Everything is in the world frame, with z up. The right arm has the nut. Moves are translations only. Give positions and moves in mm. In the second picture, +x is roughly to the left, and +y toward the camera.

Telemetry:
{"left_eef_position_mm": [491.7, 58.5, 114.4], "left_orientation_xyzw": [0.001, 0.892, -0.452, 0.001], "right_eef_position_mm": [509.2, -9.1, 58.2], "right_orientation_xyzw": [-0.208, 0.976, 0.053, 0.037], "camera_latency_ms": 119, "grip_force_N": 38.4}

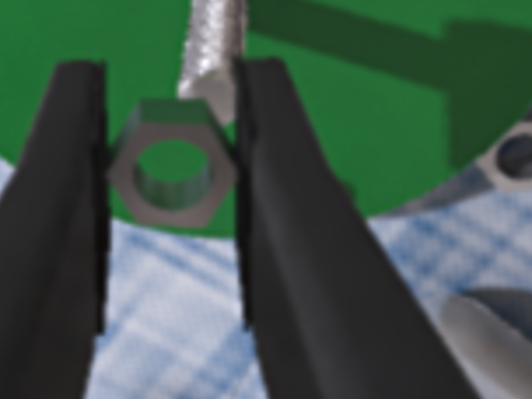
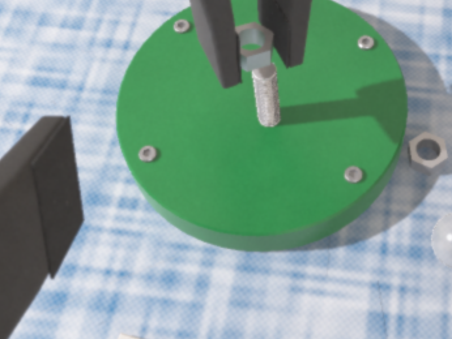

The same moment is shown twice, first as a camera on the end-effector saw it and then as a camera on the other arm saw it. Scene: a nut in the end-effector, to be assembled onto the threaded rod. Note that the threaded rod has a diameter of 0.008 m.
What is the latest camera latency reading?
119 ms
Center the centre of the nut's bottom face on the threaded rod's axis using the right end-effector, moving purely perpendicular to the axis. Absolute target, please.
[505.9, -10.5, 58.2]
